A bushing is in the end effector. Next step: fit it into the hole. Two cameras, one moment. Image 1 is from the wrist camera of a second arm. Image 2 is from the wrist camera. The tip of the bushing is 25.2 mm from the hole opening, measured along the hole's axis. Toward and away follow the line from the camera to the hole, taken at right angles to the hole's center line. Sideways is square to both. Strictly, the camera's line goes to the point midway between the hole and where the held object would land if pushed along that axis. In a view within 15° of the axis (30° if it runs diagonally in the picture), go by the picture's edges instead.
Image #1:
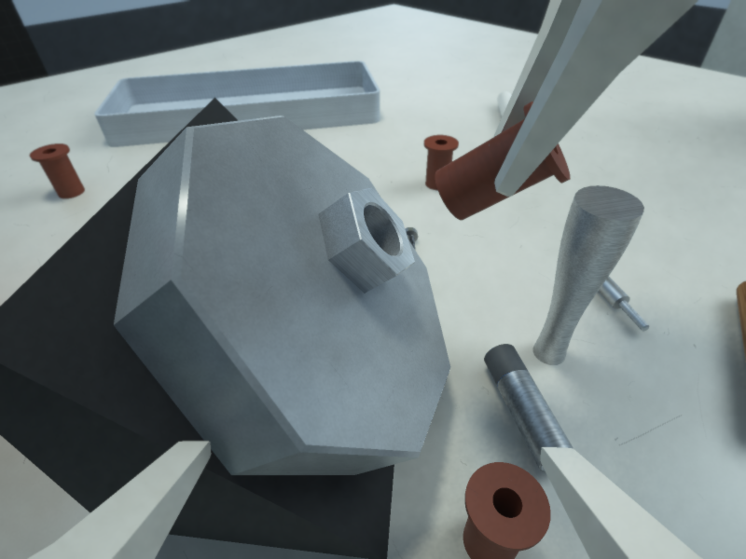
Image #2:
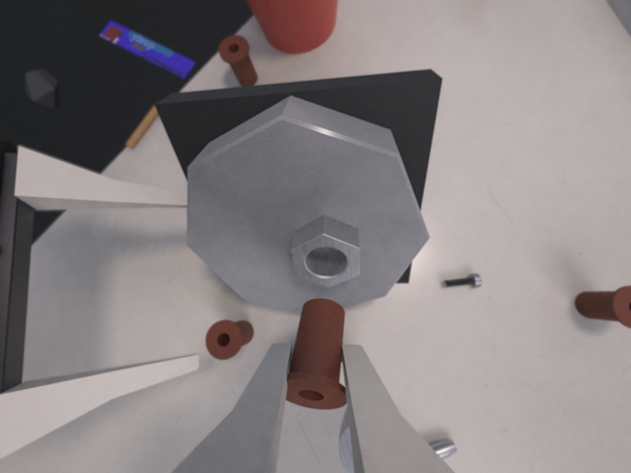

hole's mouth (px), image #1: (384, 229)
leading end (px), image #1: (450, 194)
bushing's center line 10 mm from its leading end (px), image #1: (479, 179)
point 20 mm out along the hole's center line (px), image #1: (433, 198)
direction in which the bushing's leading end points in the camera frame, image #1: [-0.75, 0.36, 0.55]
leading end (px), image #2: (323, 311)
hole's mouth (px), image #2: (326, 263)
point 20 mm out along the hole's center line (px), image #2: (324, 298)
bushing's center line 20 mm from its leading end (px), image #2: (316, 359)
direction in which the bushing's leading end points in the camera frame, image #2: [0.15, -0.65, 0.74]
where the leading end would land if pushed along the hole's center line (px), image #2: (325, 266)
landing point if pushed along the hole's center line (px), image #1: (387, 233)
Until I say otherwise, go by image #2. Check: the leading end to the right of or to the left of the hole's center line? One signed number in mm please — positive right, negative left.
0
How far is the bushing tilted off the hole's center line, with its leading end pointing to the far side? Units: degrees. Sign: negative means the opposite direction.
-1
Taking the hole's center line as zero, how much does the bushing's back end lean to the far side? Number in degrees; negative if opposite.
+1
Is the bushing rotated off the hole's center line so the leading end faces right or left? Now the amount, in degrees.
5 deg right
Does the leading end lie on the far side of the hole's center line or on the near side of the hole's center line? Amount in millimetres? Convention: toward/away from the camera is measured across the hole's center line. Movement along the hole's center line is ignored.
2 mm to the far side
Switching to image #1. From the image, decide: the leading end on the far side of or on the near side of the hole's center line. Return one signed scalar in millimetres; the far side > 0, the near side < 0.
+1
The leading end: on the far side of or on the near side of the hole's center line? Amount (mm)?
1 mm to the far side
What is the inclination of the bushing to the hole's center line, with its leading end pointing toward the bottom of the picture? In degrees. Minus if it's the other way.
-3
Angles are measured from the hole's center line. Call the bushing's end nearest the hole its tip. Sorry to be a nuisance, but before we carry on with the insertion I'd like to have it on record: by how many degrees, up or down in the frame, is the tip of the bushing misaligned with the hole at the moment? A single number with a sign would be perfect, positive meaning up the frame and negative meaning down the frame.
+3°
